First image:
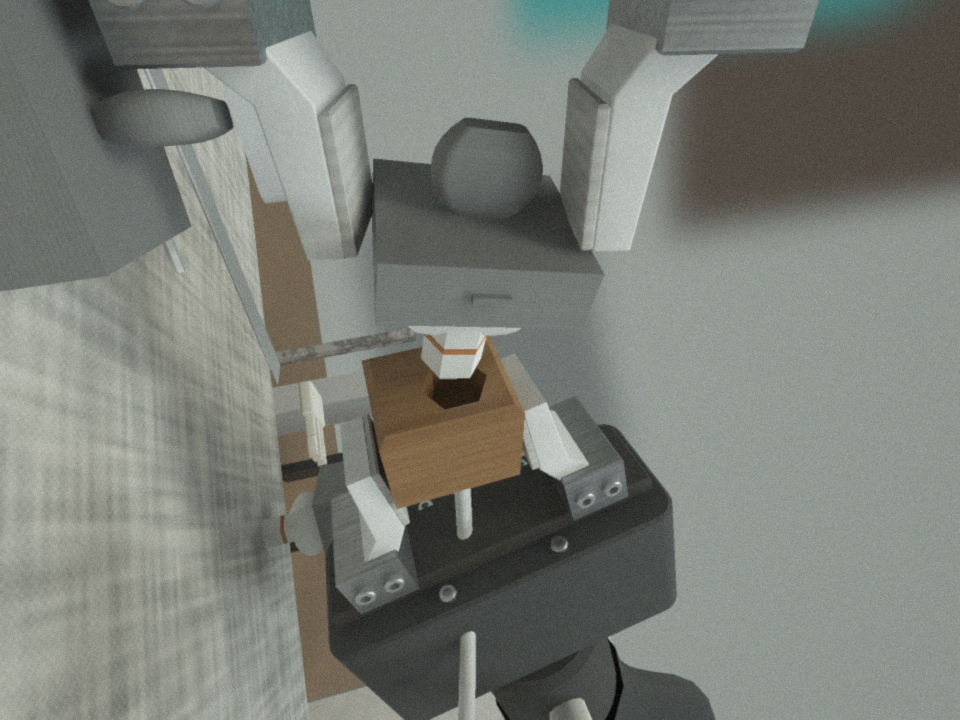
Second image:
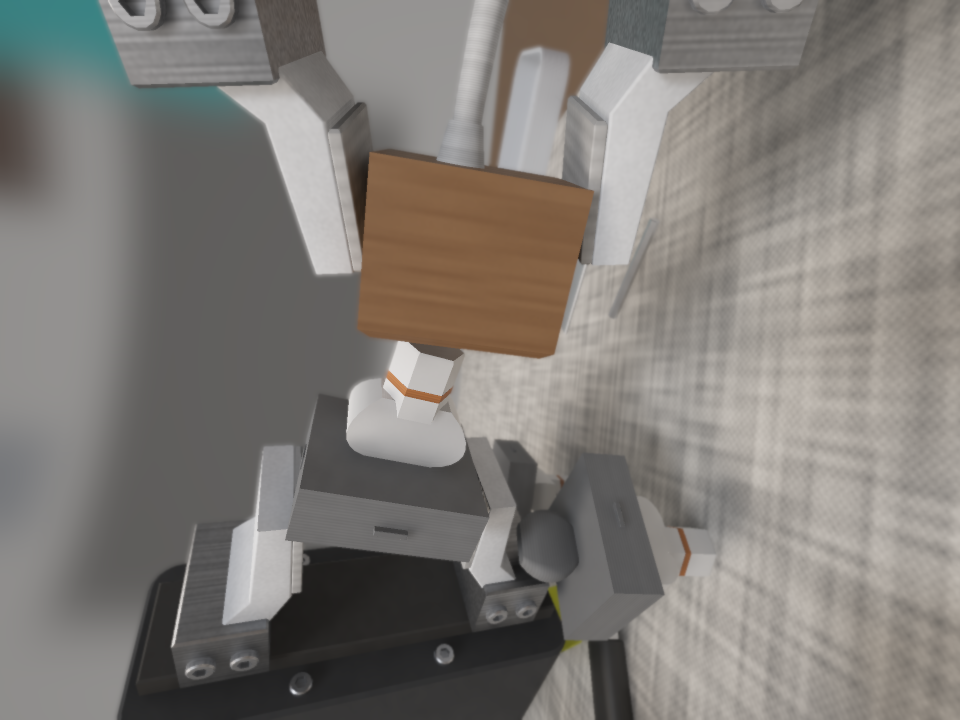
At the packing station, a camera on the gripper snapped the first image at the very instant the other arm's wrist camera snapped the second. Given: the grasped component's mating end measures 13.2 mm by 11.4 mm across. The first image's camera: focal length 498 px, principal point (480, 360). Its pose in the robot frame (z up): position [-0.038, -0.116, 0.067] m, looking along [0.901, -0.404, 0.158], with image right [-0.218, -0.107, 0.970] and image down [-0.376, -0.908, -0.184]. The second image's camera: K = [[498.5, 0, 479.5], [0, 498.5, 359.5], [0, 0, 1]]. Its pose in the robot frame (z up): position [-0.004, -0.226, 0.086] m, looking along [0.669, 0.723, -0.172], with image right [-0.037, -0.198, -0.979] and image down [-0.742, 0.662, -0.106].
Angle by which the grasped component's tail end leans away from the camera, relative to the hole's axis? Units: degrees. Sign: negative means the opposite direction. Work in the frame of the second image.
-1

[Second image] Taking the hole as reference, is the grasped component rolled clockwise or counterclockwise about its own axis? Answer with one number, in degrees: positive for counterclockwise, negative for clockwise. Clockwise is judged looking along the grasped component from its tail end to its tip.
-8

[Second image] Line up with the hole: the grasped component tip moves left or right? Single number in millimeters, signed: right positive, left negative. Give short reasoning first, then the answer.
Tip at (433, 344), hole at (438, 325)
Gap along the axis ≈ 4.8 mm
Pushed straight in, it lands at (437, 320)
Its miss has a component of 1.7 px left
Scale that way ≈ 5.53 px/mm
Offset = 1.7 / 5.53 = 0.3 mm
Final answer: 0.3

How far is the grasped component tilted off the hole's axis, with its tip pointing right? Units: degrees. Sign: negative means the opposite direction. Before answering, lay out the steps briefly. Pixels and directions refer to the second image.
Tip at (433, 344)
30 mm back along its center line: (388, 471)
If it were straight, that would be at (415, 474)
The difference has a component of 27.2 px left
At about 4.8 px/mm, that's 27.2 / 4.8 = 5.7 mm
Its tail end leans asin(5.7 / 30) = 11° that way, so its tip points right
Final answer: 11

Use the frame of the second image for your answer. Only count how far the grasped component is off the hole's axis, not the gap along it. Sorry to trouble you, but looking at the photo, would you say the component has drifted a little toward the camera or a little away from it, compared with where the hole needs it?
away

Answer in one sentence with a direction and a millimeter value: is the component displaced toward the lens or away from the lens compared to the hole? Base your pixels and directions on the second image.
It is displaced 2.5 mm away from the lens.
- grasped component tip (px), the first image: (451, 359)
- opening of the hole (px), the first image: (454, 382)
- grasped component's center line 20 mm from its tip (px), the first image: (465, 286)
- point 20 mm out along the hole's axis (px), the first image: (448, 315)
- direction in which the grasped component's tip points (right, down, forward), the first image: [-0.17, 0.70, 0.70]
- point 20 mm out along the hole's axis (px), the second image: (424, 421)
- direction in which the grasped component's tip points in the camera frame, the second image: [0.35, -0.87, -0.35]
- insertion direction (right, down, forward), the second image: [0.16, -0.91, -0.39]
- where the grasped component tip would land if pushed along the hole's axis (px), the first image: (452, 374)

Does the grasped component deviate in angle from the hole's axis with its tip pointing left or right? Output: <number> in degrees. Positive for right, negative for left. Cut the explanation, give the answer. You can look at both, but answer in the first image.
-11

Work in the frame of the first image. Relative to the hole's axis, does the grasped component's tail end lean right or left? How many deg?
right, 11 degrees
